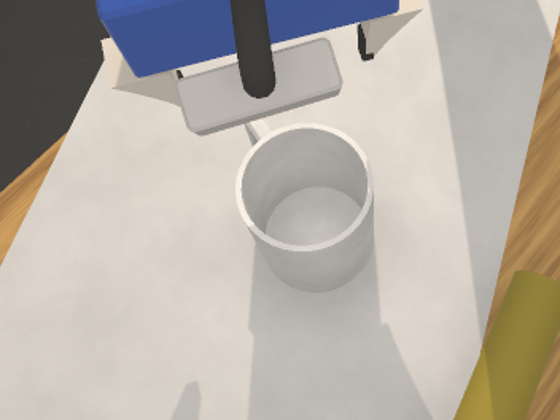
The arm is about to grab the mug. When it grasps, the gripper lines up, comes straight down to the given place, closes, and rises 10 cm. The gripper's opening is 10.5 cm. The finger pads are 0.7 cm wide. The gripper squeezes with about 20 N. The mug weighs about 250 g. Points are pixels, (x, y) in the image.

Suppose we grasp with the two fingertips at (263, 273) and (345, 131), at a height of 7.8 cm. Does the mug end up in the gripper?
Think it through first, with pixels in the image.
Way in: clear.
The fingers overlap it by 2.5 cm from their tips.
Width at the pads: 8.1 cm
Once gripped, the pads press on it head-on.
Weight: about 250 g
Center of mass: (307, 209), 0.6 cm horizontally from the middle of where it's gripped
The pads can hold that.
Answer: Yes.
